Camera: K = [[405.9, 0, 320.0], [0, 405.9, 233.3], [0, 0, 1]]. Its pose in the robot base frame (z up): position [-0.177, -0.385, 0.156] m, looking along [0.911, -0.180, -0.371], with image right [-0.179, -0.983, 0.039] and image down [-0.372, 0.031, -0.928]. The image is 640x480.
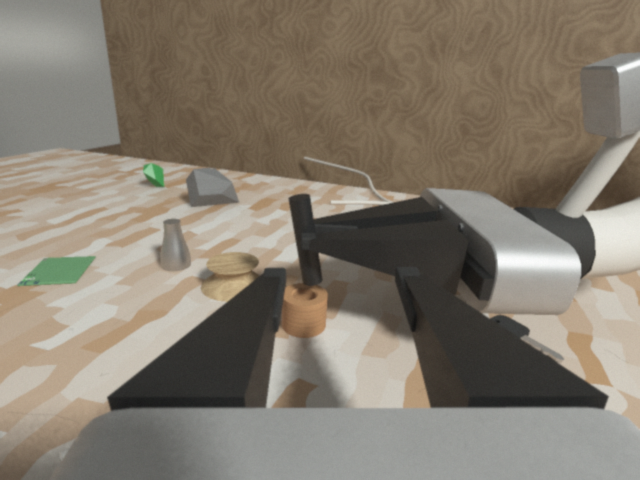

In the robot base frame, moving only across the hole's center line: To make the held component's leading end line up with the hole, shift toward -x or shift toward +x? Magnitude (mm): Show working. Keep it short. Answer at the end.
Move to the right ≈ -4.8 mm, along [-0.17, -0.99, 0.00]
Move further from the camera ≈ -2.0 mm, along [0.99, -0.17, 0.00]
x: -4.8 × -0.17 + -2.0 × 0.99 = -1.2 mm
So: -x, 1.2 mm
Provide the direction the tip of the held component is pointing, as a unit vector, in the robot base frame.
[-0.02, -0.17, -0.99]
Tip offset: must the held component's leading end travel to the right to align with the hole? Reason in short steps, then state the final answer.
Tip at (312, 280), hole at (304, 293)
Gap along the axis ≈ 8.5 mm
Pushed straight in, it lands at (312, 292)
Its miss has a component of 7.4 px to the right
Scale that way ≈ 1.56 px/mm
Offset = 7.4 / 1.56 = 4.7 mm
So: No
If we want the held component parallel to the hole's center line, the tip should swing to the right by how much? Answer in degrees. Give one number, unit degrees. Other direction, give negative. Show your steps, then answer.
Tip at (312, 280)
50 mm back along its center line: (300, 206)
If it were straight, that would be at (315, 205)
The difference has a component of 14.5 px to the left
At about 1.7 px/mm, that's 14.5 / 1.7 = 8.5 mm
Its rear end leans asin(8.5 / 50) = 10° that way, so its tip points to the right
So: -10
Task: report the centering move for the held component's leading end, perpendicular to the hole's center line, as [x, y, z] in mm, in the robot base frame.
[-1.2, 5.0, 0.0]
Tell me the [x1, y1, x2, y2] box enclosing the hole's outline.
[293, 288, 316, 299]
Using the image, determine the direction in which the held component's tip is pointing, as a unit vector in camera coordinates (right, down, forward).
[0.13, 0.92, 0.38]
